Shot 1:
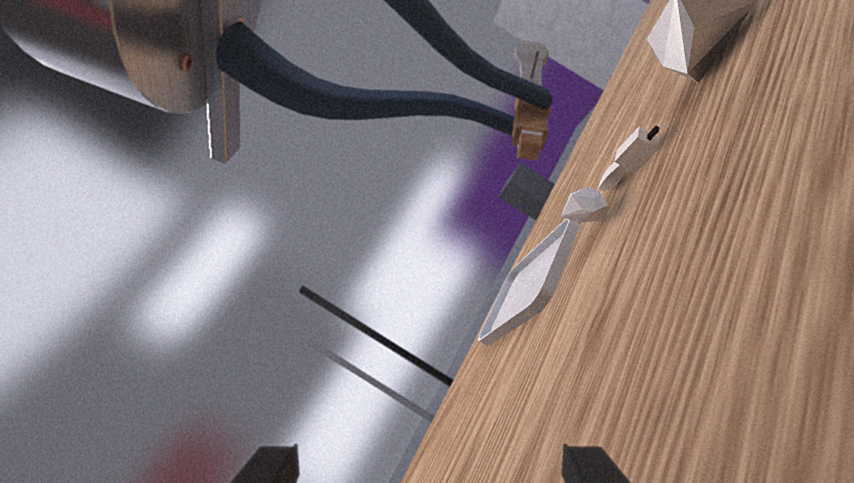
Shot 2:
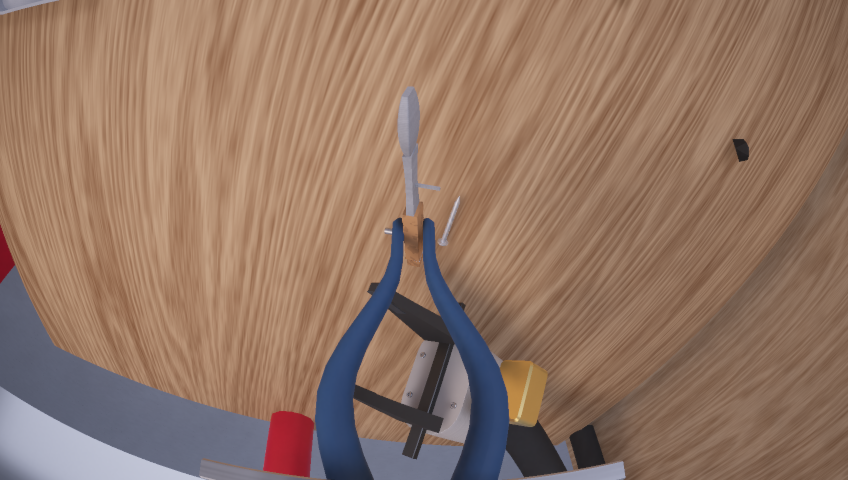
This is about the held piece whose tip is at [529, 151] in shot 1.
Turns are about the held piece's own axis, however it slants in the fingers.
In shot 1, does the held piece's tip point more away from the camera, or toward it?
toward
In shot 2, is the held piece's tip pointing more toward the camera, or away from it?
away
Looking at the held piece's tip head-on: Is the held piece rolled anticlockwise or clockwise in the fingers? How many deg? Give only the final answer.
15 degrees anticlockwise
